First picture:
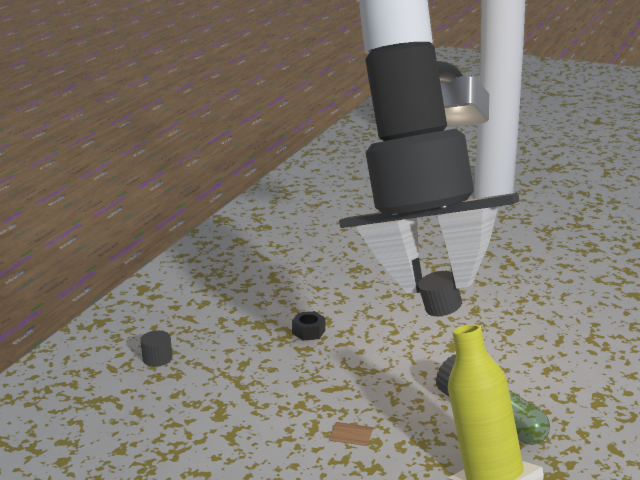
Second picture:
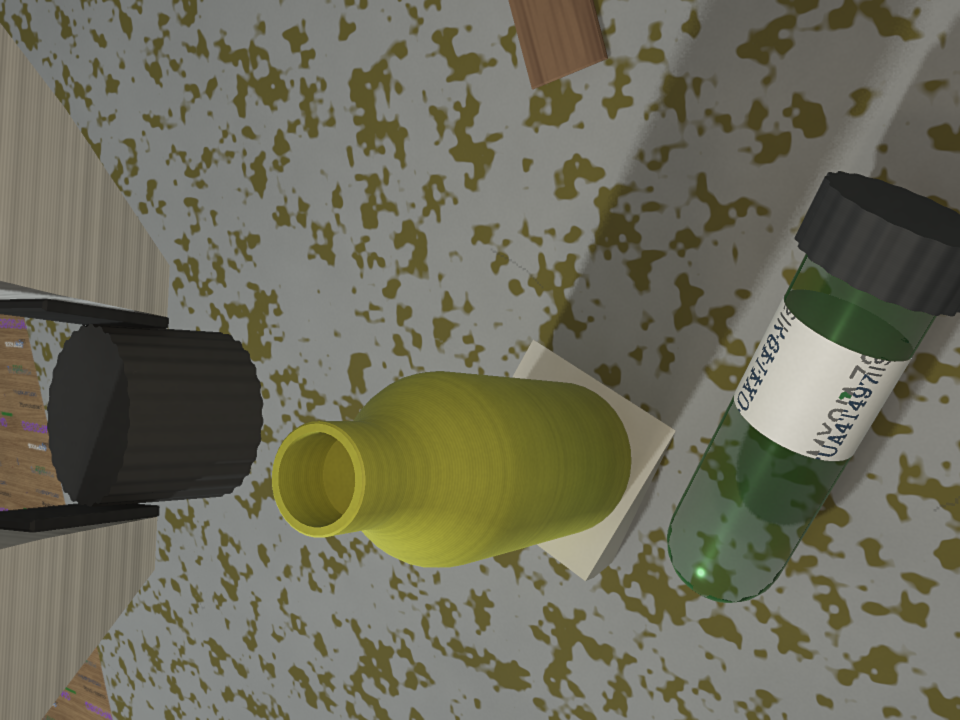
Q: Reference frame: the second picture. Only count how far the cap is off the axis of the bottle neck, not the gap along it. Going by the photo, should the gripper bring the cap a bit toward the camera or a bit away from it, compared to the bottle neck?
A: A bit toward the camera, 4.3 mm.
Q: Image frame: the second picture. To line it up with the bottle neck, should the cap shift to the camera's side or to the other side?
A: the camera's side
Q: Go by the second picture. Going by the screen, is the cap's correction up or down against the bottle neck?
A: The correction is down on the screen.
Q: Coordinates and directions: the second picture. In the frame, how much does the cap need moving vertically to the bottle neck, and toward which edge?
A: 11.0 mm, toward the bottom edge
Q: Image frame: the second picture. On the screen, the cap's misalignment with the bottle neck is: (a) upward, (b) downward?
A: (a) upward
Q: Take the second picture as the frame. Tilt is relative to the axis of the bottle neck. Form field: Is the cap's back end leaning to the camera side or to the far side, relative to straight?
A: The back end leans 15° to the far side.
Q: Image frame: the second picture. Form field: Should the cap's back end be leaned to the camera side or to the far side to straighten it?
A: The back end should be leaned 15° to the camera side.
